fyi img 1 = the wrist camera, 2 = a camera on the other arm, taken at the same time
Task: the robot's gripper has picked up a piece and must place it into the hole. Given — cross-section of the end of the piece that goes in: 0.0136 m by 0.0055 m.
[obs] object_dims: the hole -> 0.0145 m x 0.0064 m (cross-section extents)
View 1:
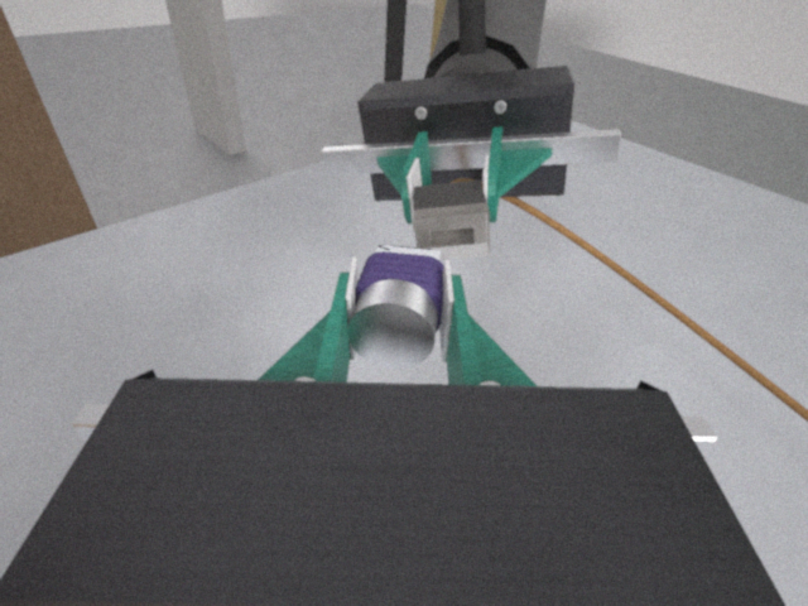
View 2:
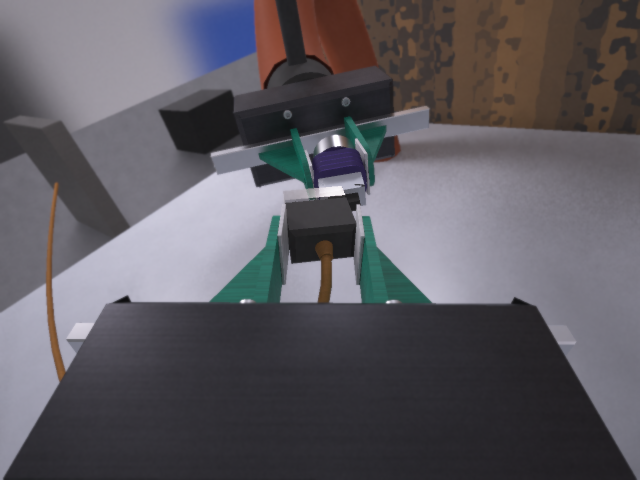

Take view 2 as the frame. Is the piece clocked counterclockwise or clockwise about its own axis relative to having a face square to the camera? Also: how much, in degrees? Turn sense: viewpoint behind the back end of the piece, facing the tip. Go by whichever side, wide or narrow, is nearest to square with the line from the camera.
Counterclockwise, 3°
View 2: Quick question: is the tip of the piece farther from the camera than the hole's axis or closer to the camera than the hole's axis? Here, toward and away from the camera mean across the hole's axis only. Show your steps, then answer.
View 2: tip at (345, 207), hole at (312, 204)
View 1: tip at (410, 254), hole at (452, 238)
Let g be the gap along the axis, d the offset away from view 2's camera, and s the offset to the right in view 2
s ≈ 12.9 mm
In view 2 it looks -4.9 mm out along the axis: 0.57 g - 0.82 d + 0.06 s = -4.9
In view 1 it looks 3.5 mm out along the axis: 0.5 g + 0.83 d - 0.27 s = 3.5
Solving: g = 1.2 mm, d = 7.7 mm
=> Farther
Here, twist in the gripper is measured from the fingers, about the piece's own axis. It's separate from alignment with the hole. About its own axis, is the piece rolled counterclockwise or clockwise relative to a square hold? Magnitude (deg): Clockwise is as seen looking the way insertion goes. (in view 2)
Clockwise, 1°
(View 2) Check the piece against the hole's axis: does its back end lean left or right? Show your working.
Tip at (345, 207)
30 mm back along its center line: (337, 170)
If it were straight, that would be at (332, 174)
The difference has a component of 6.3 px right
At about 2.0 px/mm, that's 6.3 / 2.0 = 3.2 mm
Its back end leans asin(3.2 / 30) = 6° that way, so its tip points left
=> Right
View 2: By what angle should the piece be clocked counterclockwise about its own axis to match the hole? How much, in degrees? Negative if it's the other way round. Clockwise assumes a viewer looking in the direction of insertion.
9
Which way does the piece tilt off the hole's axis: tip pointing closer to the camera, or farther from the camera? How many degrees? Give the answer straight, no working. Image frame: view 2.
Farther, 3°
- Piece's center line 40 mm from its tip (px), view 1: (394, 324)
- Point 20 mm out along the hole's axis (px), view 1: (456, 271)
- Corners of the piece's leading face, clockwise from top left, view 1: (391, 245), (430, 248), (429, 262), (391, 259)
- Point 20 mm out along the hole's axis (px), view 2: (306, 181)
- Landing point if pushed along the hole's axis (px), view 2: (345, 209)
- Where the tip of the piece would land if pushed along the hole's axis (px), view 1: (410, 252)
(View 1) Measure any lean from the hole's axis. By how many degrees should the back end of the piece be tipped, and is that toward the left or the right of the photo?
5°, toward the right.
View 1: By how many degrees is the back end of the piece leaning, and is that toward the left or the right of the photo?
5°, toward the left.
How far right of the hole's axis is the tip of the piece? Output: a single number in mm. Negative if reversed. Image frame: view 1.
-14.2
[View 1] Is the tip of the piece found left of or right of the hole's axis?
Left
